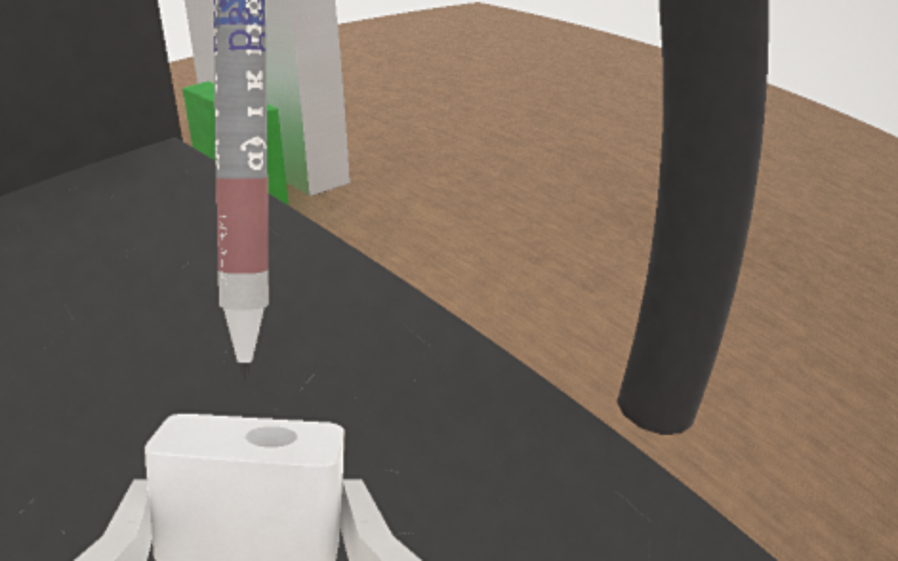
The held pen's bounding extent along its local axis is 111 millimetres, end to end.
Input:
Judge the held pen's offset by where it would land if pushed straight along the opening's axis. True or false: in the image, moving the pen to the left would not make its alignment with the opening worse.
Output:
False
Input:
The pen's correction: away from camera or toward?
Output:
Away from the camera.
